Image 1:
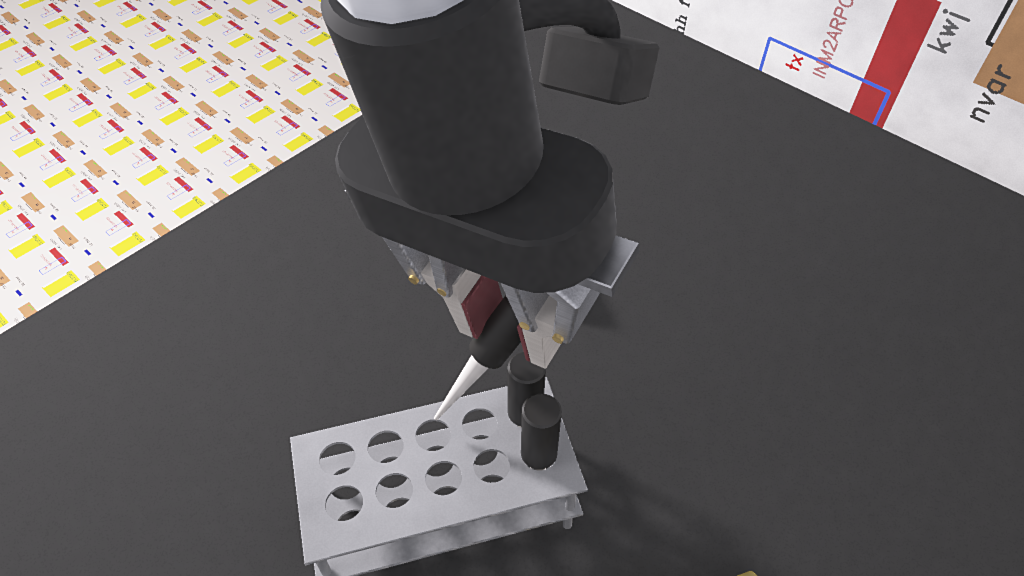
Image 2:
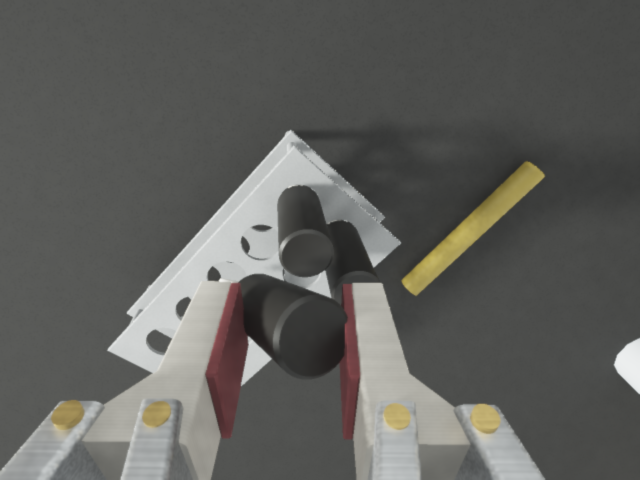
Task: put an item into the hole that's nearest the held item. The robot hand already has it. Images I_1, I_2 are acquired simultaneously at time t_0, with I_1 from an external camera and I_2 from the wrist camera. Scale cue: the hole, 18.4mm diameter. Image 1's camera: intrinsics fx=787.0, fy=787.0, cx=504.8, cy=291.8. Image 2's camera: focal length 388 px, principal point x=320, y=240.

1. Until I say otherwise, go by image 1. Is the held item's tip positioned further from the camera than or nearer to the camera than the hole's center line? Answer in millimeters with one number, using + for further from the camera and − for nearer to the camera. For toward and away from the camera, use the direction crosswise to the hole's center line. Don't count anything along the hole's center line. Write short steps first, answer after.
Image 1: tip at x=435, y=418, hole at x=433, y=434
Image 2: tip at x=222, y=280, hole at x=226, y=278
Let g be the gap along the axis, d the offset away from image 1's camera, and s the offset to the right in image 1
s ≈ 2.6 mm
In image 1 it looks 7.9 mm out along the axis: 0.48 g + 0.87 d - 0.01 s = 7.9
In image 2 it looks 1.3 mm out along the axis: 0.56 g - 0.46 d - 0.69 s = 1.3
Solving: g = 9.0 mm, d = 4.2 mm
=> 4.2
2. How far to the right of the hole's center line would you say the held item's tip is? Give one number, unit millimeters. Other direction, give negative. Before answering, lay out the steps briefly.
Tip at x=435, y=418, hole at x=433, y=434
Gap along the axis ≈ 8.9 mm
Pushed straight in, it lands at x=437, y=427
Its miss has a component of 5.1 px to the right
Scale that way ≈ 1.95 px/mm
Offset = 5.1 / 1.95 = 2.6 mm
=> 2.6
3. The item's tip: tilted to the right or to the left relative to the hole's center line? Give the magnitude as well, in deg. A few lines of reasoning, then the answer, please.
Tip at x=435, y=418
50 mm back along its center line: x=482, y=358
If it were straight, that would be at x=428, y=364
The difference has a component of 55.6 px to the right
At about 2.15 px/mm, that's 55.6 / 2.15 = 25.9 mm
Its back end leans asin(25.9 / 50) = 31° that way, so its tip points to the left
=> Left, 31°
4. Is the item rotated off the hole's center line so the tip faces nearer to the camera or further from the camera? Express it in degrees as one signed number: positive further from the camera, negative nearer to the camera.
-5
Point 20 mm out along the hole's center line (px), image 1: x=430, y=415
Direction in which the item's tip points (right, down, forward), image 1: [-0.49, 0.66, 0.56]
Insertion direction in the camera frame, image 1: [0.00, 0.63, 0.78]
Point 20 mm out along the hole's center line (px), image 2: x=222, y=304
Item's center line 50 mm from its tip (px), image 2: x=254, y=300
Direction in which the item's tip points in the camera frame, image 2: [-0.44, -0.03, 0.90]
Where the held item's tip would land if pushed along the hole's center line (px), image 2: x=224, y=269
